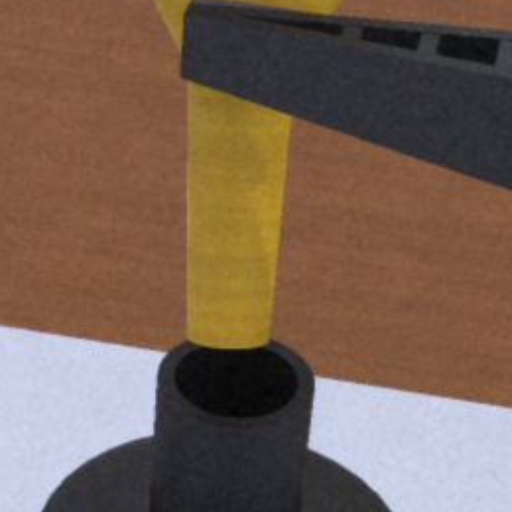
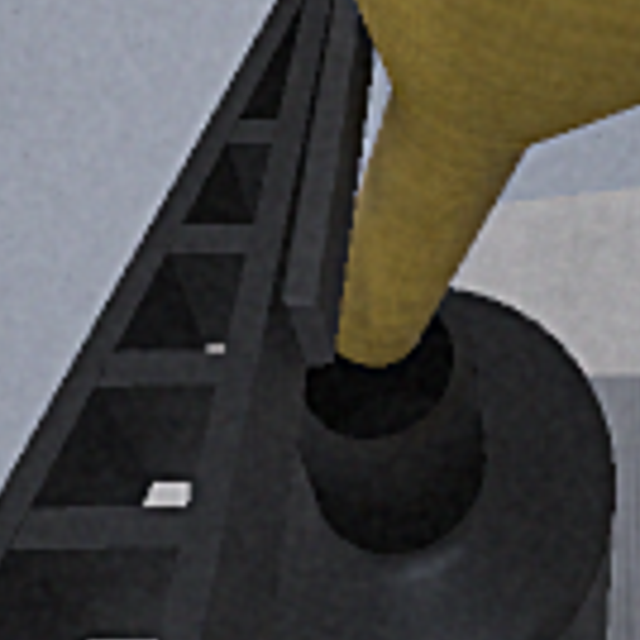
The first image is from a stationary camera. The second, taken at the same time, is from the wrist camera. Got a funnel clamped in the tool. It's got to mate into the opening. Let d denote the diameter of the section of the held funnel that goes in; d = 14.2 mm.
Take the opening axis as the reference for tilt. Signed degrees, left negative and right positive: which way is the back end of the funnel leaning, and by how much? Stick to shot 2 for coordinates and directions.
+21°
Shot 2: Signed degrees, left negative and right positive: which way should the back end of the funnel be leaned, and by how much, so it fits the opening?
-21°
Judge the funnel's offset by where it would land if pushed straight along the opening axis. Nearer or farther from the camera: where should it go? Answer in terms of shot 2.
nearer
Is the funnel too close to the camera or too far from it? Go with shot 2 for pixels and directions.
Too far
